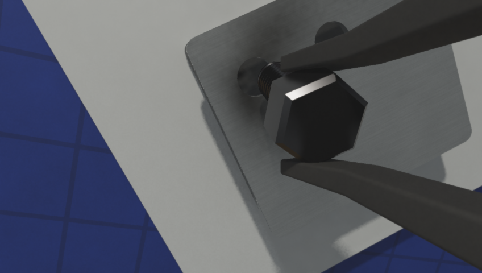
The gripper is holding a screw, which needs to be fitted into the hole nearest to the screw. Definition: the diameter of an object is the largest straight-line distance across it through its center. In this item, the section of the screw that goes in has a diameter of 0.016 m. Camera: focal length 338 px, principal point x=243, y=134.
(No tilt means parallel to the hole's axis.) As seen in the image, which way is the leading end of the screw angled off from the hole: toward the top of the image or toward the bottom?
top
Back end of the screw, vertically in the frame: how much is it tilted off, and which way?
11°, down
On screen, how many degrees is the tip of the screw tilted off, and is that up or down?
11°, up
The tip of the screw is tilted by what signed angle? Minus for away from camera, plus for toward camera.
+2°
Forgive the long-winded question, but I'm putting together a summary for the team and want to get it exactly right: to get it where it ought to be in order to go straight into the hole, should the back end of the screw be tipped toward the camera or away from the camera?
Toward
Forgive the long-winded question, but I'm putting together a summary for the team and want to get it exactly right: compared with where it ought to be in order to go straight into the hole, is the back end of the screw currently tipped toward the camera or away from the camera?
Away
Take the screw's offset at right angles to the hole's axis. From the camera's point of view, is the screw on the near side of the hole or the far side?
The far side.
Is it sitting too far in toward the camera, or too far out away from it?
Too far out away from it
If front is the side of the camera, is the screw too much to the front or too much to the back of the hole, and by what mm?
Too much to the back, 5.6 mm.
